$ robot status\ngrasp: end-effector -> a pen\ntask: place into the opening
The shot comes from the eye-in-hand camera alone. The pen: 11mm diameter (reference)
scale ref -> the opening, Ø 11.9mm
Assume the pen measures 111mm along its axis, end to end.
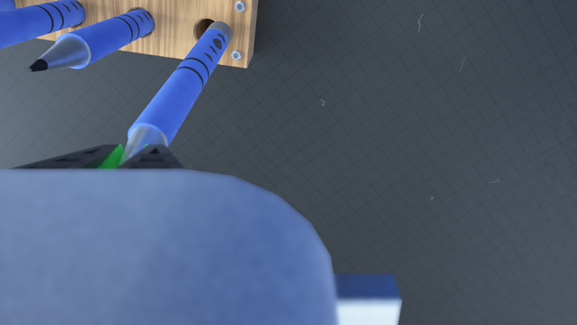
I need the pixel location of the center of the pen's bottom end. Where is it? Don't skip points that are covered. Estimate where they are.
x=220, y=32
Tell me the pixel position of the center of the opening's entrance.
x=208, y=32
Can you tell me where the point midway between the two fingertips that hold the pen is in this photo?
x=136, y=157
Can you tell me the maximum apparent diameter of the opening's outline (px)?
28 px
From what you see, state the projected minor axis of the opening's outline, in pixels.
25 px
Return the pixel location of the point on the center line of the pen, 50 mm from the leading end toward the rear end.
x=188, y=80
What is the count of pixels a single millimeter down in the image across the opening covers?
2.3
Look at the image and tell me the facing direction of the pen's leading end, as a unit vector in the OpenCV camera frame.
[0.08, -0.59, 0.80]
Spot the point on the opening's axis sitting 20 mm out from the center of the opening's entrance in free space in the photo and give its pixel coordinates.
x=198, y=40
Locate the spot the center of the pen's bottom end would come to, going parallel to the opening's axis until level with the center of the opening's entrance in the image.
x=222, y=31
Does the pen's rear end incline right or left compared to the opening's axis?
left
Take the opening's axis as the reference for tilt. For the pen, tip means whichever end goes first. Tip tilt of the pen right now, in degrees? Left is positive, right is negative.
-5°
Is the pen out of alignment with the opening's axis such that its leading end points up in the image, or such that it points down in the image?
up
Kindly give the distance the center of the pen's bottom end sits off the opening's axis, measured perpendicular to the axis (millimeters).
6.4 mm
